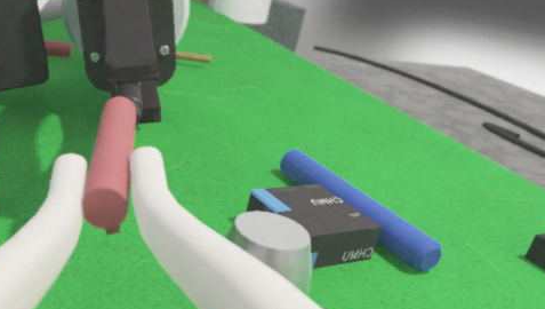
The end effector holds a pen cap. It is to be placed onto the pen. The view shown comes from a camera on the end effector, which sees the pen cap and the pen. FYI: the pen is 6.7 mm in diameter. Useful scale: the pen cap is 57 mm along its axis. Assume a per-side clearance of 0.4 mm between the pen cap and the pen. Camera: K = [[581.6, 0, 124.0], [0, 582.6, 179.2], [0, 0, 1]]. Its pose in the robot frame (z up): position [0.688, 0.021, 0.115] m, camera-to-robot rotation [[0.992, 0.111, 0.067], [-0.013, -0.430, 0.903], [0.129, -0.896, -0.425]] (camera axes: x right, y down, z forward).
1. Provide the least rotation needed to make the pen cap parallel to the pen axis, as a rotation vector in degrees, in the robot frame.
[-1, 0, 4]
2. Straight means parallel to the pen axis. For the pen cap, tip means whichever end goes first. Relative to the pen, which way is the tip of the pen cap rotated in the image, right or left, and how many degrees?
Right, 4 degrees
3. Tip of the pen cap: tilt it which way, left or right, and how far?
4° to the left
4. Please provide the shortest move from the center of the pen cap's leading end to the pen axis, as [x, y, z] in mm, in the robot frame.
[4.1, 0.1, -5.0]
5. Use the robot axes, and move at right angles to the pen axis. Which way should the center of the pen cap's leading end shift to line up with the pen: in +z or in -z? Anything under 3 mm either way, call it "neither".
-z
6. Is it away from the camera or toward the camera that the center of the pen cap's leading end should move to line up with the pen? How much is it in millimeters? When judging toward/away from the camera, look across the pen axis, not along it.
Away, 5.7 mm
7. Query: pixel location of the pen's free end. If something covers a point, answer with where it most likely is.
(130, 126)
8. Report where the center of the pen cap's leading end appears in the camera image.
(119, 112)
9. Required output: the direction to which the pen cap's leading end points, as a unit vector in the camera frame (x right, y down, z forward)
[0.05, -0.45, 0.89]
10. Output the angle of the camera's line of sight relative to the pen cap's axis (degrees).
20°
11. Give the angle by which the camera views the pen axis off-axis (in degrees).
21°
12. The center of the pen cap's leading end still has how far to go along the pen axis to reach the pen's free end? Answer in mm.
3.2 mm
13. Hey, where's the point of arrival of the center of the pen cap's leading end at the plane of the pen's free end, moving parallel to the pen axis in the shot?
(119, 108)
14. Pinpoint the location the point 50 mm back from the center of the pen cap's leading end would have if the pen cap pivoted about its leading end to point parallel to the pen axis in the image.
(122, 193)
